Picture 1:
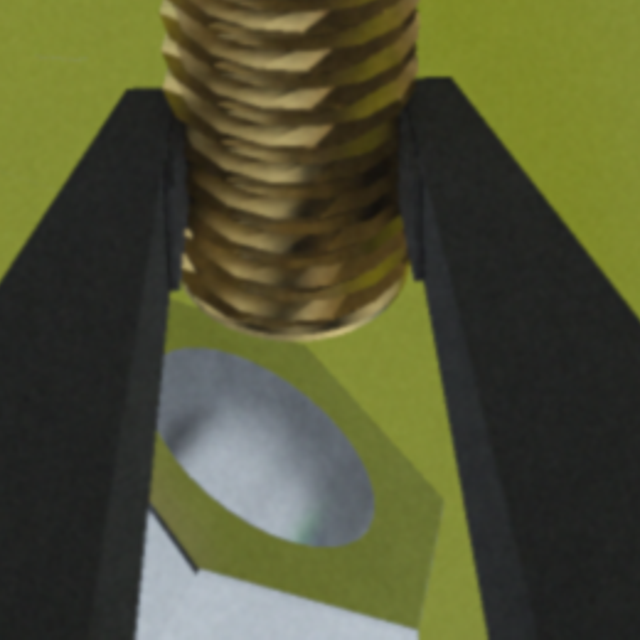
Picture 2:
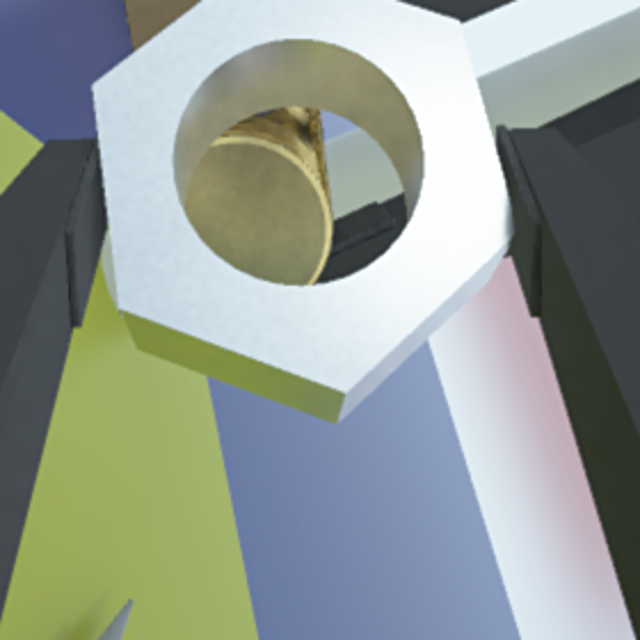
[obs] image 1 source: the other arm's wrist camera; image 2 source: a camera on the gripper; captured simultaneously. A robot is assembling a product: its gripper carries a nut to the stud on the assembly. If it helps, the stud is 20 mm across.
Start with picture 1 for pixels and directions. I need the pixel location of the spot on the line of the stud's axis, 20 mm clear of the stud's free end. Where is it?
[294, 440]
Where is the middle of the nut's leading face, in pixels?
[261, 440]
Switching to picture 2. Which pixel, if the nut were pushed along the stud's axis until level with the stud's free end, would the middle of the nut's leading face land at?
[294, 178]
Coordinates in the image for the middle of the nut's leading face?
[295, 213]
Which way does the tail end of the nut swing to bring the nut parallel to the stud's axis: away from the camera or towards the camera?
away
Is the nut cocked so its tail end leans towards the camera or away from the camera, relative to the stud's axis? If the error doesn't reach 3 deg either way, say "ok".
towards
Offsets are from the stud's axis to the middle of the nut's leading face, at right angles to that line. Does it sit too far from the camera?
No.
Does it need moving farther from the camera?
Yes.
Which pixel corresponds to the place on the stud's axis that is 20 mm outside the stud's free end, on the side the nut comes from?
[229, 303]
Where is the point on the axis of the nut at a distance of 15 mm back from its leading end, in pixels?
[298, 163]
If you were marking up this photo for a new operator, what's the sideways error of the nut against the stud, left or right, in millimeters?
Right, 5.6 mm
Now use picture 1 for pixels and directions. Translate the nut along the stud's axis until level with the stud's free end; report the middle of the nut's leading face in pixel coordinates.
[258, 325]
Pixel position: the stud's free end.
[292, 257]
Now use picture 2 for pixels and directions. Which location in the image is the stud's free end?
[237, 230]
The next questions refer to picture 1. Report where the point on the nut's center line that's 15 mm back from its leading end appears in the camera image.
[172, 588]
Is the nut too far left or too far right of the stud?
left
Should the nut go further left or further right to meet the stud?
right
